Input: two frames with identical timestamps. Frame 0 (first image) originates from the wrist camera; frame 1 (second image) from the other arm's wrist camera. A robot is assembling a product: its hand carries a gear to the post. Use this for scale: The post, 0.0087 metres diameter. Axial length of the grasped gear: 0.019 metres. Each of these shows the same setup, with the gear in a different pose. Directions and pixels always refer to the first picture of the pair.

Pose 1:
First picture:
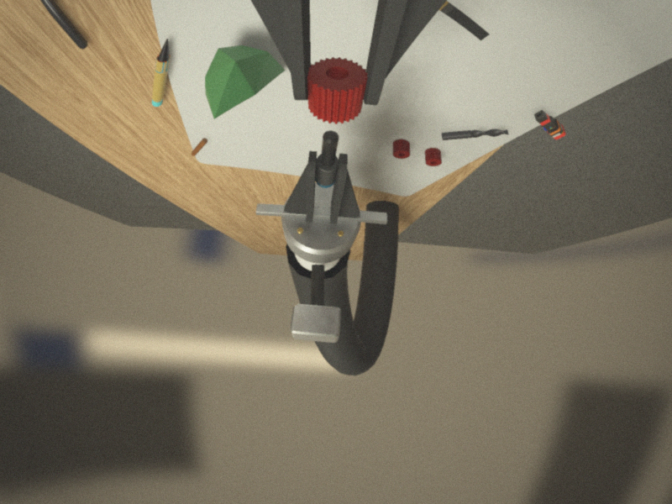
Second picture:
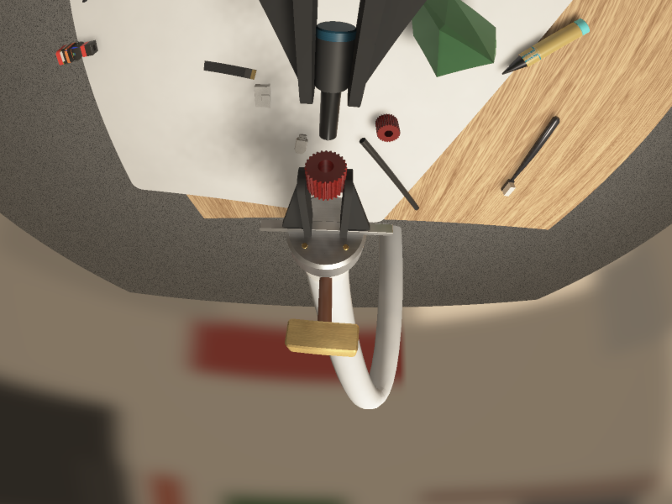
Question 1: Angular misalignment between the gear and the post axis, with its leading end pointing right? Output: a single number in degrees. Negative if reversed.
2.7
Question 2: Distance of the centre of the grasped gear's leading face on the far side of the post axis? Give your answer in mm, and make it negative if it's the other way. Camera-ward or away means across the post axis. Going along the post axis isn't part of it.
1.5
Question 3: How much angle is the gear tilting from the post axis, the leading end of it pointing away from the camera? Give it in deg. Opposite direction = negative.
-5.2
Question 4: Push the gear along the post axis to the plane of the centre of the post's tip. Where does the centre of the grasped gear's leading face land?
[331, 133]
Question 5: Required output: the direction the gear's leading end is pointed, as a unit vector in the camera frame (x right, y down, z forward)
[-0.05, 0.24, 0.97]

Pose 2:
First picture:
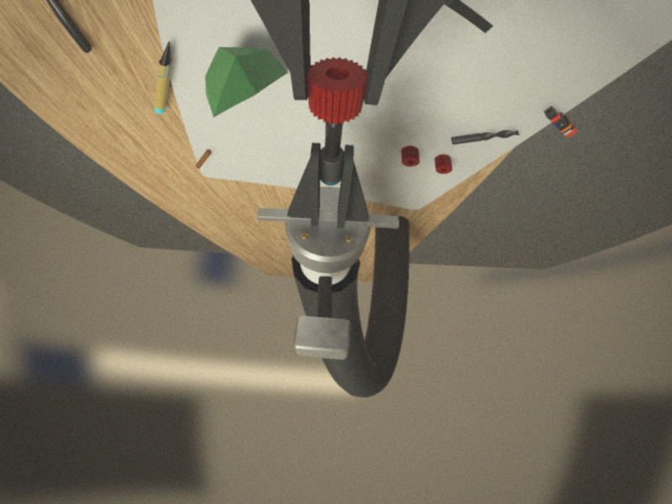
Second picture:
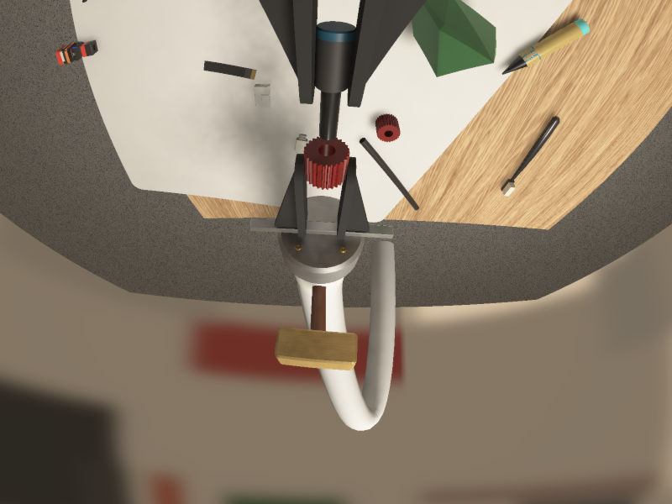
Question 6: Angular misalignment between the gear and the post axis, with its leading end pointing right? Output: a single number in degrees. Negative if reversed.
0.1
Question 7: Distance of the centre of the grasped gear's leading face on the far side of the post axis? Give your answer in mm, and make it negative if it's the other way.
0.1
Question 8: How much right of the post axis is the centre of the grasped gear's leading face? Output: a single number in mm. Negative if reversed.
0.0
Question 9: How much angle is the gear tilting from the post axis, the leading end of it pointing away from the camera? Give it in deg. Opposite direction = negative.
0.4
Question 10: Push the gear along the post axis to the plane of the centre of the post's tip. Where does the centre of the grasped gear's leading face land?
[334, 118]
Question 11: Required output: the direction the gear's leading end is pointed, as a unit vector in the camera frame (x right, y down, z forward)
[-0.05, 0.22, 0.97]
